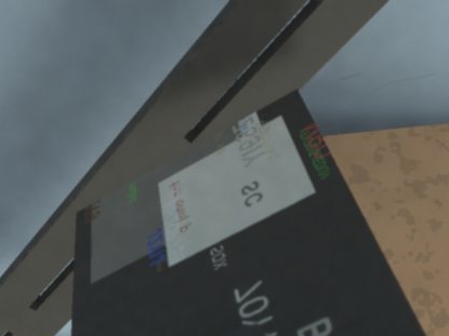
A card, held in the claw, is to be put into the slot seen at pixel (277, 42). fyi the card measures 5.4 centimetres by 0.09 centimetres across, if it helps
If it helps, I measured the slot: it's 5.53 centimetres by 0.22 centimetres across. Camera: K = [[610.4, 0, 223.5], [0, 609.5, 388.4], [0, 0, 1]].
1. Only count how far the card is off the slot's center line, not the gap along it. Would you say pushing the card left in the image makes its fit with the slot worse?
Yes
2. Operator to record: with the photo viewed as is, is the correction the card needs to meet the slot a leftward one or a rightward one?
Rightward
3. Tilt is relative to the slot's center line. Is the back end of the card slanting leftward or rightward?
It slants rightward.
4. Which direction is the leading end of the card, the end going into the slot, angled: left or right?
left
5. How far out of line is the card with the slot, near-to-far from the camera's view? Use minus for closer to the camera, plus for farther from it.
+19 mm
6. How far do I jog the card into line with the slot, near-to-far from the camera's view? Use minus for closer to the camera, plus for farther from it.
-19 mm
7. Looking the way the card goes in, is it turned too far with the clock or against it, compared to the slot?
With it
